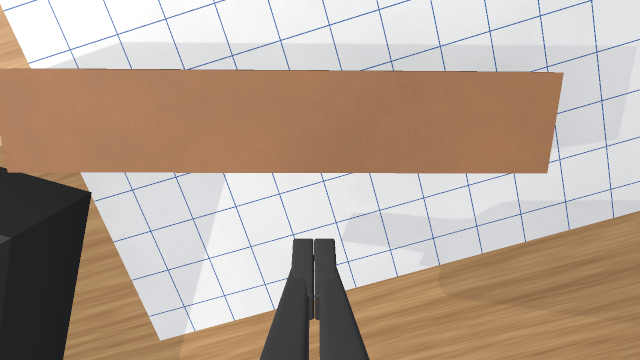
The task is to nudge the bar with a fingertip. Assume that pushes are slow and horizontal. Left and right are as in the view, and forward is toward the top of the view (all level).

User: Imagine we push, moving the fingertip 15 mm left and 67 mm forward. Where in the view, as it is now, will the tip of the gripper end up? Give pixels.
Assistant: (273, 88)

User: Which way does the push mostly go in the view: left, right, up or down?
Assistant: up

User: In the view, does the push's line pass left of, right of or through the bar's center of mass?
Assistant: Through it

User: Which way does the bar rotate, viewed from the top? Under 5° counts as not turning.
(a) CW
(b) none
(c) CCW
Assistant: b
